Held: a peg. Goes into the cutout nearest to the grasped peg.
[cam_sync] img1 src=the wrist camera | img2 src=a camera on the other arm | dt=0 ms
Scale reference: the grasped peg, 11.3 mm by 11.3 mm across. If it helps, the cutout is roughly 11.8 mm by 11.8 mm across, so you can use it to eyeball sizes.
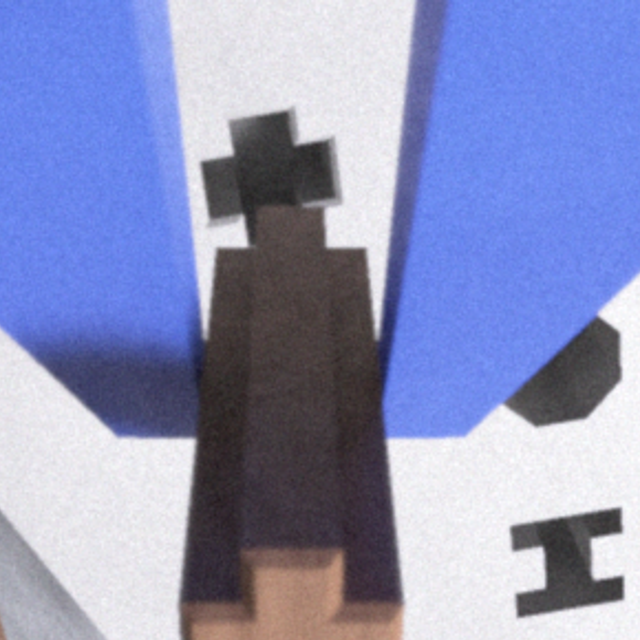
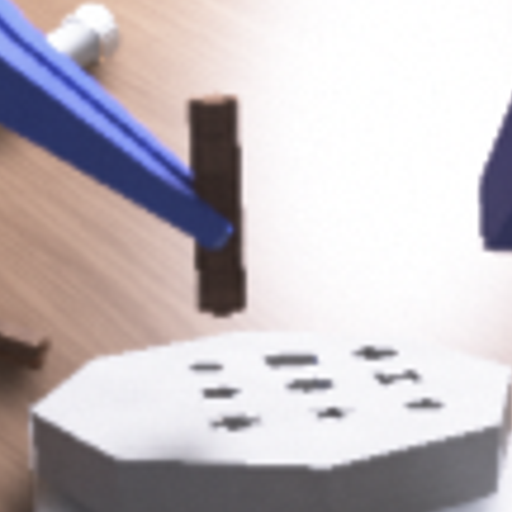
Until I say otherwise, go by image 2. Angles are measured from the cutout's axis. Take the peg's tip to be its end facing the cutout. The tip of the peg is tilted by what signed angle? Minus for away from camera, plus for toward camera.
-5°
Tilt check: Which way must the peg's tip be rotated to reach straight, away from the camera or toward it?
The tip must be rotated 5° toward the camera.
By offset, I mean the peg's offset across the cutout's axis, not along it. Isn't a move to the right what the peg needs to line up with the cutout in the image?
Yes
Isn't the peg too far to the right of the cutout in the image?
No
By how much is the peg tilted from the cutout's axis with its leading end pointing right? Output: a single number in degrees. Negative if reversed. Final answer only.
0
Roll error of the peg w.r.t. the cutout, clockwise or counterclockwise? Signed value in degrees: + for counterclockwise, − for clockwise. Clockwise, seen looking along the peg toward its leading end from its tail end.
-8
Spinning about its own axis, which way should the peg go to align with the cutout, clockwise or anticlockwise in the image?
It should go anticlockwise.
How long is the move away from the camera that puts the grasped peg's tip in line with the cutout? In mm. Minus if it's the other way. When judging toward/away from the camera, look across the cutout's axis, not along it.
0
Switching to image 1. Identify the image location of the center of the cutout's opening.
(268, 181)
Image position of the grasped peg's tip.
(291, 275)
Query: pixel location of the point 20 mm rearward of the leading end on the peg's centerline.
(291, 392)
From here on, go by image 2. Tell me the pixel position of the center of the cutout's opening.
(235, 422)
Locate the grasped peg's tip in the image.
(222, 310)
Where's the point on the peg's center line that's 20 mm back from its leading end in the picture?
(218, 226)
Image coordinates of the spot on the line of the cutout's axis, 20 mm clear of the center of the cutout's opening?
(231, 339)
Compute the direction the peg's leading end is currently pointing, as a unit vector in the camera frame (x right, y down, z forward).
[0.05, 0.92, 0.39]
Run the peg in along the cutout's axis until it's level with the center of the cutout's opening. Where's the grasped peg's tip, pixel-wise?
(227, 422)
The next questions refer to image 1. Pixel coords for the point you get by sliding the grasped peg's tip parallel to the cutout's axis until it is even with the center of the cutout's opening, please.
(264, 162)
